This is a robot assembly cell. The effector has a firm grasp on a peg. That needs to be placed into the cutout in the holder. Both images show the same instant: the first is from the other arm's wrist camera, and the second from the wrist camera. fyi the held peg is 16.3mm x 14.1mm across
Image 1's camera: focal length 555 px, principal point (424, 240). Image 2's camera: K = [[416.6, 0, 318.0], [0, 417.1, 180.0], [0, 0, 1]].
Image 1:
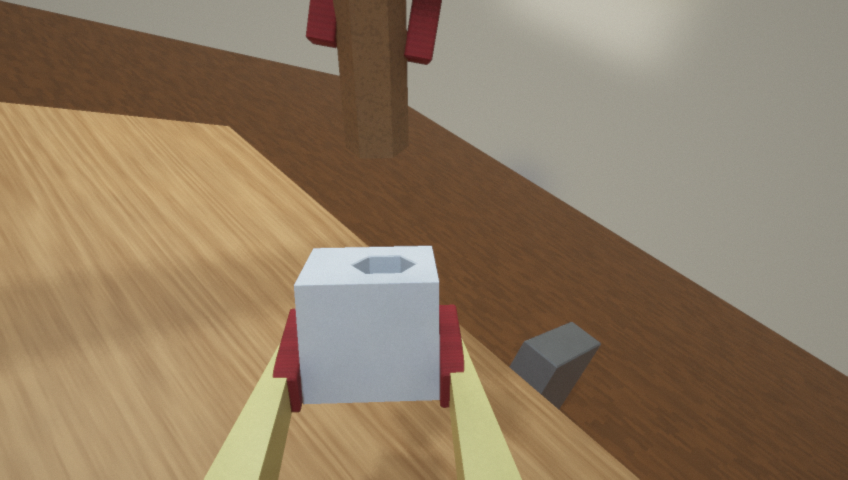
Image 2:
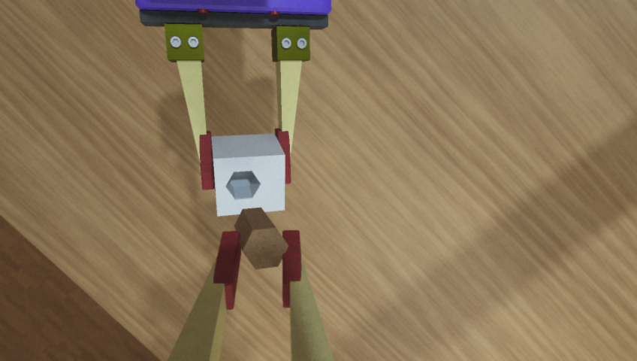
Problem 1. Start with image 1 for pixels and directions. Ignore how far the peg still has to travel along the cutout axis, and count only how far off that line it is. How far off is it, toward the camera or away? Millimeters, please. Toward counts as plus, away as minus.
-4 mm
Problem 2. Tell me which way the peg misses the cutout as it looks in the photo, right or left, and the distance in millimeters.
Left, 1 millimeter
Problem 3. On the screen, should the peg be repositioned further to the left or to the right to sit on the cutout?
It should be repositioned further to the right.
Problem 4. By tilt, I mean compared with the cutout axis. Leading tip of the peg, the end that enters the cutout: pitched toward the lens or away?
Away
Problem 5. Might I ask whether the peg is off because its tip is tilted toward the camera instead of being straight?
No
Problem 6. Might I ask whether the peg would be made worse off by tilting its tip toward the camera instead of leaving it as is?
No
